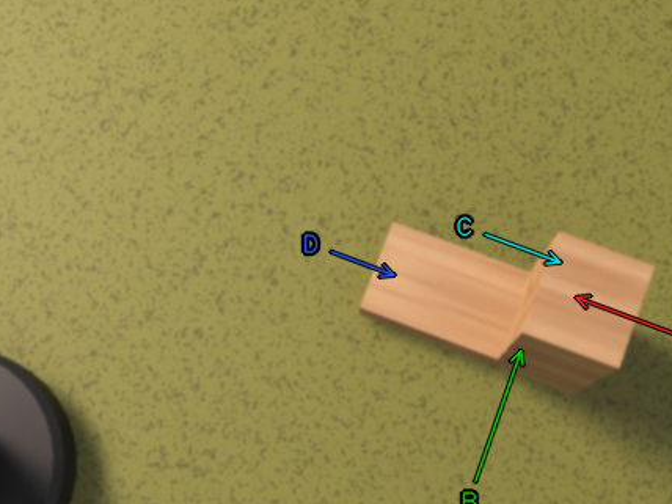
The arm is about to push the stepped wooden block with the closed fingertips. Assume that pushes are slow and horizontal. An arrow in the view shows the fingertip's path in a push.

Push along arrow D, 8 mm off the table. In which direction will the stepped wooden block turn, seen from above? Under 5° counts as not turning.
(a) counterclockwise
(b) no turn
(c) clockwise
b
